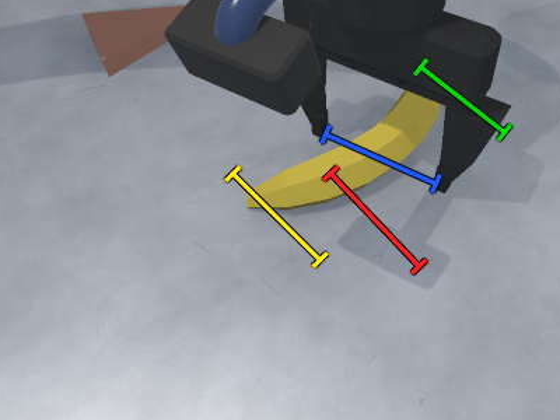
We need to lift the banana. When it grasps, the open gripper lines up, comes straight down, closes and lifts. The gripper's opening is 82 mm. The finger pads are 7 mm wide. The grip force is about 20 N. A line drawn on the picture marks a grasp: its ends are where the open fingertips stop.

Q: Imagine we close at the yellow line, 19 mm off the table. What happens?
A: The fingers miss it, and close on air.
